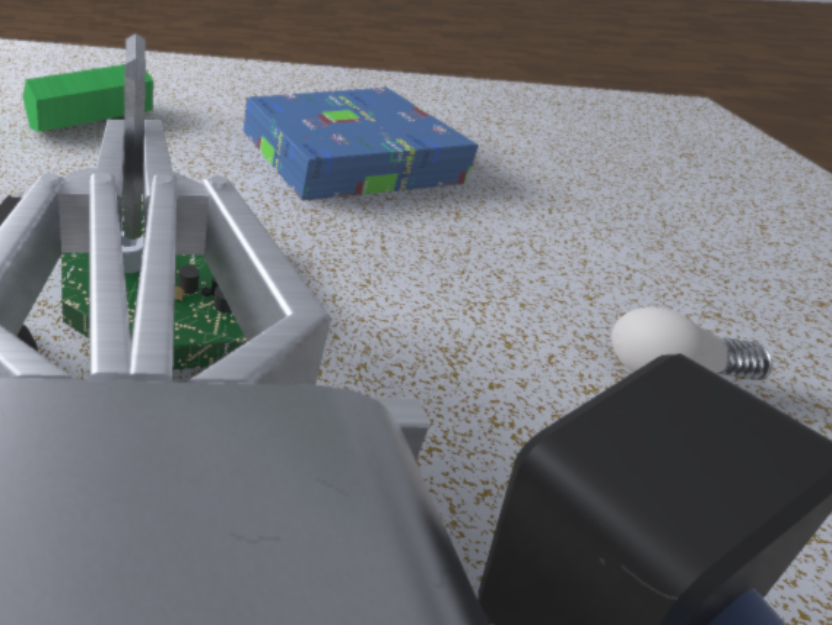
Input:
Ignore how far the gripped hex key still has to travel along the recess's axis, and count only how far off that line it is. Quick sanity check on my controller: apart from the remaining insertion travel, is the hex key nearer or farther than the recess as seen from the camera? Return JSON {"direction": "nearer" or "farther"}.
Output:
{"direction": "nearer"}
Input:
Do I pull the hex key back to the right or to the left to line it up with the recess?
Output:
left
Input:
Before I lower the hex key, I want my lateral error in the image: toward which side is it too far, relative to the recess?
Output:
The right.
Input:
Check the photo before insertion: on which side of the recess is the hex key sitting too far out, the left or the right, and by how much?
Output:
The right, 1.8 mm
